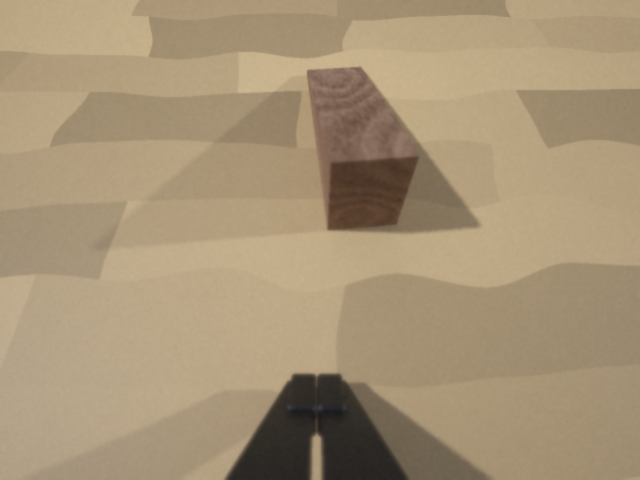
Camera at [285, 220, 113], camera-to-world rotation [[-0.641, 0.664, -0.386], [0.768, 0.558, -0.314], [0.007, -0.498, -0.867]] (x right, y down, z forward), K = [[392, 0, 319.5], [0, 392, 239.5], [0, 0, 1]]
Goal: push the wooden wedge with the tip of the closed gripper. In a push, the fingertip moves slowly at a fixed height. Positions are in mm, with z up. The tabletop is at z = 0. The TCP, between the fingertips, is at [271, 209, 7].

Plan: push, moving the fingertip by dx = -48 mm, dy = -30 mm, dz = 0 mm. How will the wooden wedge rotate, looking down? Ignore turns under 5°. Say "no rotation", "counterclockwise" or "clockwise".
no rotation
